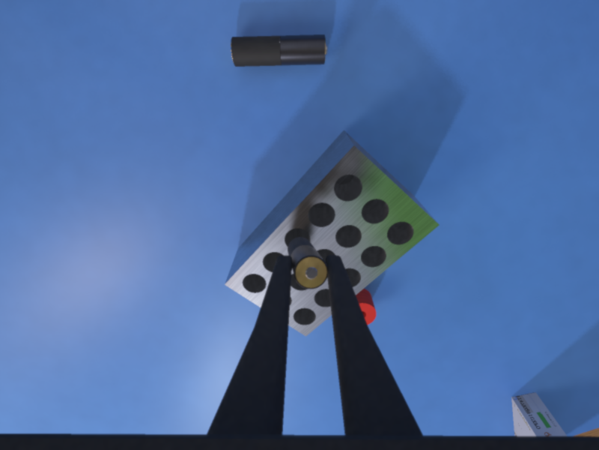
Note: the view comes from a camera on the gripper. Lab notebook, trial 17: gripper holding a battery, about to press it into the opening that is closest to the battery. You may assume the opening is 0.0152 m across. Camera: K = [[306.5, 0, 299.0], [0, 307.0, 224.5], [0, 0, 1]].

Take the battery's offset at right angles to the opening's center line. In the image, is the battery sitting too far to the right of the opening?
Yes
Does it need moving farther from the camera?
No.
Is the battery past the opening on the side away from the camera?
Yes
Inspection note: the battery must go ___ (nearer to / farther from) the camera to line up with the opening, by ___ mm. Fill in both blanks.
Nearer to, 3 mm
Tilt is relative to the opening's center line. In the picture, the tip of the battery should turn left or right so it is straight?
right
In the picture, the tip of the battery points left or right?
left
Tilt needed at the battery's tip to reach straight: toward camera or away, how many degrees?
Toward, 21°
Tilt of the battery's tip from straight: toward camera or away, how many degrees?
Away, 21°
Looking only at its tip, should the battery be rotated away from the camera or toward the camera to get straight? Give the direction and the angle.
Toward the camera, 21°
